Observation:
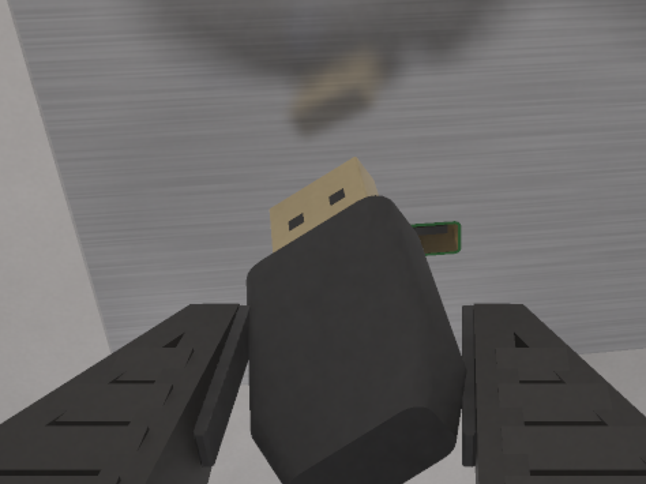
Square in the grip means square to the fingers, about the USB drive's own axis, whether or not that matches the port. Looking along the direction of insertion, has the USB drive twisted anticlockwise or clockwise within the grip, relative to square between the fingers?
anticlockwise

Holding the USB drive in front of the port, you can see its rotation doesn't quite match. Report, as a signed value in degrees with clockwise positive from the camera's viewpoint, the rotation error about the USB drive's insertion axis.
-27.7 degrees

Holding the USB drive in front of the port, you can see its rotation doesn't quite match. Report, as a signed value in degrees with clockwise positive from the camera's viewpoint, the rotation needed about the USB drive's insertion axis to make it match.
+27.7 degrees

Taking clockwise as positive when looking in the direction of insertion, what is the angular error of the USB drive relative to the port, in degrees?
-27.7°

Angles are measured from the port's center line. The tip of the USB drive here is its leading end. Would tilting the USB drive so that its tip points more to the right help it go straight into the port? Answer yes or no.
yes

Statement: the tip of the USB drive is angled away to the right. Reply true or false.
false

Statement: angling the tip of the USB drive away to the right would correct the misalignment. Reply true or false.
true

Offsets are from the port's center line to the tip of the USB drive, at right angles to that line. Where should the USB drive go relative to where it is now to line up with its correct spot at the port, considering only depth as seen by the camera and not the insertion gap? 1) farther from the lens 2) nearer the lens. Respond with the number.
1

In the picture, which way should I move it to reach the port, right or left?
right
